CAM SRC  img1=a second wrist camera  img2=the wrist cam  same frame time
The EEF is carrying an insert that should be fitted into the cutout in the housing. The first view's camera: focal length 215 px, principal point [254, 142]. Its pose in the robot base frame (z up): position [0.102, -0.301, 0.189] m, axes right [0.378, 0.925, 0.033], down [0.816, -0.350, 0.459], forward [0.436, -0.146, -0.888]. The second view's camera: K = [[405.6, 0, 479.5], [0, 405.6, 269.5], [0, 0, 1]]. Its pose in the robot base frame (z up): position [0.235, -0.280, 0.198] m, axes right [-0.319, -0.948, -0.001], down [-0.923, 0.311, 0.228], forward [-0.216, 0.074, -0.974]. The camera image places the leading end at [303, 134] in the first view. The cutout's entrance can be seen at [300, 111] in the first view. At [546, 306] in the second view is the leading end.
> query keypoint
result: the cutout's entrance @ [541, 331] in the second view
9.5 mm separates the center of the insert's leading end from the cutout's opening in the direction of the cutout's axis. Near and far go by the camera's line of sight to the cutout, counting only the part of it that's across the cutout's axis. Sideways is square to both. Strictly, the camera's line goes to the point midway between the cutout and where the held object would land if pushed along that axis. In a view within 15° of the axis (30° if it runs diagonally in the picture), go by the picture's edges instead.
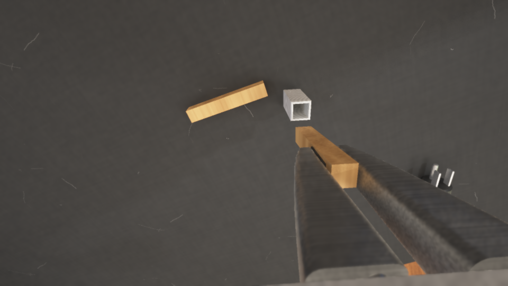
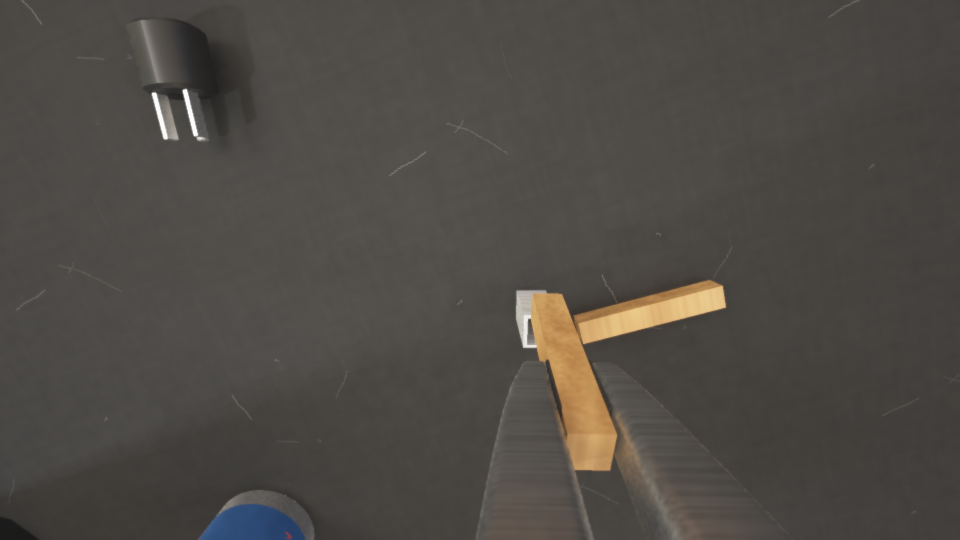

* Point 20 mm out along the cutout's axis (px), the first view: [307, 121]
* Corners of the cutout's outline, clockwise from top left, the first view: [293, 104], [309, 103], [308, 118], [292, 119]
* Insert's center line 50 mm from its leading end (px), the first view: [327, 158]
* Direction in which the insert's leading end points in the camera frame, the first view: [-0.03, -0.29, 0.96]
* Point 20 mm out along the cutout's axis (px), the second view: [549, 351]
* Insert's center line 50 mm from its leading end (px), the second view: [571, 393]
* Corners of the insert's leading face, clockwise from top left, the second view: [532, 293], [561, 293], [559, 319], [530, 318]
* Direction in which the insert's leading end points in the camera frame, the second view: [0.01, -0.40, 0.92]
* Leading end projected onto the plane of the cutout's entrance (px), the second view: [542, 299]
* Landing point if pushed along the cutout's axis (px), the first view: [300, 128]
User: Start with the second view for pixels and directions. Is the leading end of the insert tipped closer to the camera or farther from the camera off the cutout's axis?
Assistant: Closer
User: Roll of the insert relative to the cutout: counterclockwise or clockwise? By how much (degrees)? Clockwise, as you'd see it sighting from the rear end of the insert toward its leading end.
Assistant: Clockwise, 1 degree
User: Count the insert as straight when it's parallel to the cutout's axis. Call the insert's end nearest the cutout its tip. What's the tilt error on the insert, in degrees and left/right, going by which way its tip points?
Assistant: 5° right
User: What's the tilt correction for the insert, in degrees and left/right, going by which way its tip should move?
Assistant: 5° left
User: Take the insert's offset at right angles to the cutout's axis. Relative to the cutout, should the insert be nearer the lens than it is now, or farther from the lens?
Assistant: Farther
